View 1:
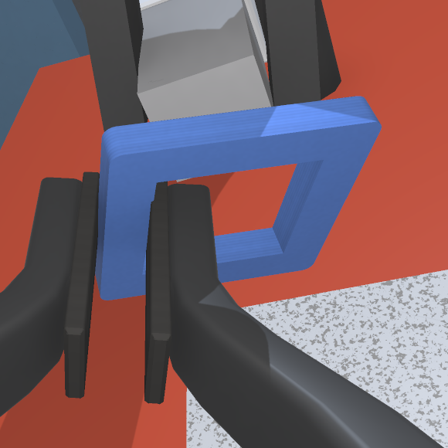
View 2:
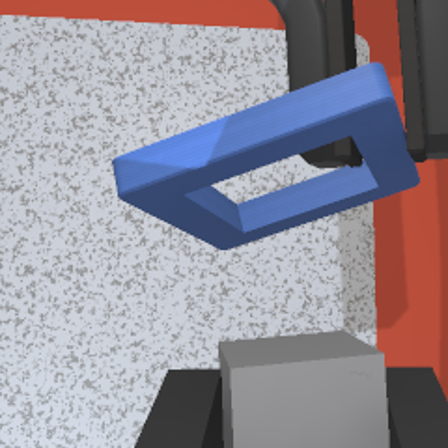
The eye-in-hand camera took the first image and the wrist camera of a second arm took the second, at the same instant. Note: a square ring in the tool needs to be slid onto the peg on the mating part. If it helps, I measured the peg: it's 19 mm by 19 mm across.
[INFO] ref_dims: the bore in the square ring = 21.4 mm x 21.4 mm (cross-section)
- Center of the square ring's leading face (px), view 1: (215, 194)
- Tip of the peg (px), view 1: (212, 122)
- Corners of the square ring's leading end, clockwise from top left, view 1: (101, 126), (368, 92), (299, 243), (93, 274)
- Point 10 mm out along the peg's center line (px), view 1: (216, 158)
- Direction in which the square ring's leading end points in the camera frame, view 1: [-0.18, -0.77, 0.62]
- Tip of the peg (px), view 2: (294, 347)
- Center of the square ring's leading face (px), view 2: (290, 190)
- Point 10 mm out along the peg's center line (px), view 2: (290, 272)
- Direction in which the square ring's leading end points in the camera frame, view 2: [0.26, 0.90, -0.34]
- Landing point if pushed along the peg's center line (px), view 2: (298, 349)
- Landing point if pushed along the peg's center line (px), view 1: (207, 113)

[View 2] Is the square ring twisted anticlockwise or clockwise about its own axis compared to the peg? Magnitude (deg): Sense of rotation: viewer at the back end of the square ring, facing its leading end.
Clockwise, 24°

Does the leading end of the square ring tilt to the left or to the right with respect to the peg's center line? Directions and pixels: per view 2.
Right

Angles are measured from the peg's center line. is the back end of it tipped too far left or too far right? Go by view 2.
left

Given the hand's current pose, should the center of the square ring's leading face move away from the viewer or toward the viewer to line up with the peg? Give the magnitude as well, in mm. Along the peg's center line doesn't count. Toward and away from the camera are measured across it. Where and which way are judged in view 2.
Away, 1.9 mm

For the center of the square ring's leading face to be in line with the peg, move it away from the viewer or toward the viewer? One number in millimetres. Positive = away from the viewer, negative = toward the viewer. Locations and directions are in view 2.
1.9

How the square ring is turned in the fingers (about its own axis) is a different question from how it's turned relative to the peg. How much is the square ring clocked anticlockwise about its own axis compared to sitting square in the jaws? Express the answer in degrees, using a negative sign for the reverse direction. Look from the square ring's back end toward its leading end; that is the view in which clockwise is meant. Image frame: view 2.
-2

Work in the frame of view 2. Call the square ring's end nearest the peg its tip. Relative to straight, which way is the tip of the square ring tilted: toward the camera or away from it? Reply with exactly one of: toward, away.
toward

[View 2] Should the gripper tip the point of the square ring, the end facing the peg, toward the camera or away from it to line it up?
Away from it

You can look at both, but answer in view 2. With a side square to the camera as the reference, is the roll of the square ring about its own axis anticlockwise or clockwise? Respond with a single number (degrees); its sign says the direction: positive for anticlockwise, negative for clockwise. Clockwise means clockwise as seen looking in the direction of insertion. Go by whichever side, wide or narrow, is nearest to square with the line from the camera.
-11
